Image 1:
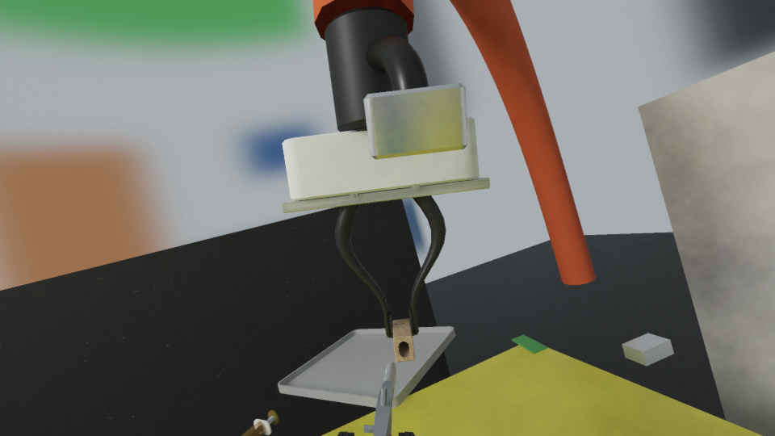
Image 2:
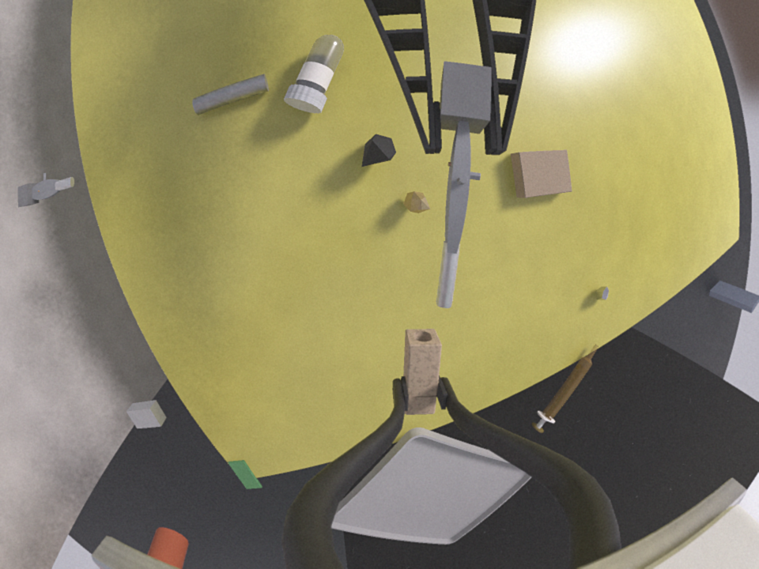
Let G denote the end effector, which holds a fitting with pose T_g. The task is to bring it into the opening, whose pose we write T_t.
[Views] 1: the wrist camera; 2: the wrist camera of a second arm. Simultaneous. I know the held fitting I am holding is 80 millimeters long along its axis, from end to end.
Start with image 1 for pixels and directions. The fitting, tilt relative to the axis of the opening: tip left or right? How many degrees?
4 degrees right
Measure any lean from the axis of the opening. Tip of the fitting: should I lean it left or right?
Left.
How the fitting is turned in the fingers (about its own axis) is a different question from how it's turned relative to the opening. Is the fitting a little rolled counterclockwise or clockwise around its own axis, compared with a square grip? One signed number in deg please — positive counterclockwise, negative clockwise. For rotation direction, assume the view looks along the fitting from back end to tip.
0
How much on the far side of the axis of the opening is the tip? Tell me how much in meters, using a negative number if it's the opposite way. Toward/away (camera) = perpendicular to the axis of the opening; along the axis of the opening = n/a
+0.0060
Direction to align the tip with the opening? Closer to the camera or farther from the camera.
closer
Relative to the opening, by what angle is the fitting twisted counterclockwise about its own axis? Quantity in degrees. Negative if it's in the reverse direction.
-8
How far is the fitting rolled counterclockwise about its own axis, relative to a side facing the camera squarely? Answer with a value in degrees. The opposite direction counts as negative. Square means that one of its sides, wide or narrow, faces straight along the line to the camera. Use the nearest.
+7
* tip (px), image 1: [391, 369]
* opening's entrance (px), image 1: [404, 349]
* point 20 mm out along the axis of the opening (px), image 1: [405, 368]
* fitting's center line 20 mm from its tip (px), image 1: [388, 392]
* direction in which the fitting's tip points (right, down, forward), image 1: [0.09, -0.03, 1.00]
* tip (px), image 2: [443, 304]
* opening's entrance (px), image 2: [422, 336]
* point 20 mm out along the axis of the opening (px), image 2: [425, 278]
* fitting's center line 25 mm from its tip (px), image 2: [452, 231]
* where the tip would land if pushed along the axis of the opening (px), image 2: [441, 329]
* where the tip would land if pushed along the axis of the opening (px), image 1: [391, 360]
